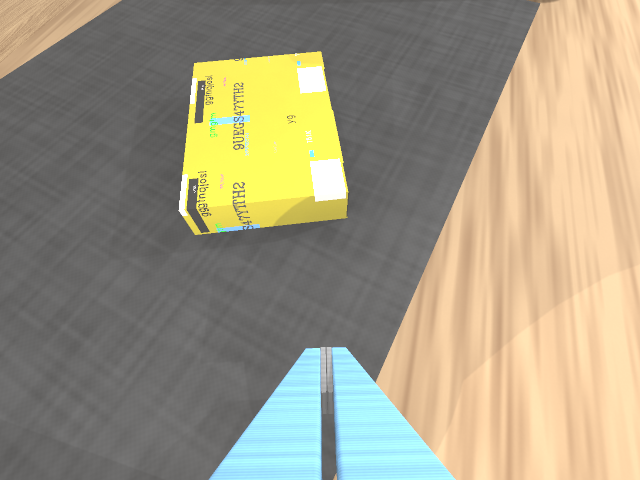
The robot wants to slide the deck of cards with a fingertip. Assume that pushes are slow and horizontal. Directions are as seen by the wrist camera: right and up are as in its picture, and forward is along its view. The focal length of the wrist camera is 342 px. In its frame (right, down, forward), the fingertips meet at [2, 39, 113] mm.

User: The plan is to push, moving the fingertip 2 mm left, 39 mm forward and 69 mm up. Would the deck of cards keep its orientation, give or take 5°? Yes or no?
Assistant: No

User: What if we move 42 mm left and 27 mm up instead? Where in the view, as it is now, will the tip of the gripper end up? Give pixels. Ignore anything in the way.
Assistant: [198, 275]

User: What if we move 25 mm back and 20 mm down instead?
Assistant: [327, 469]
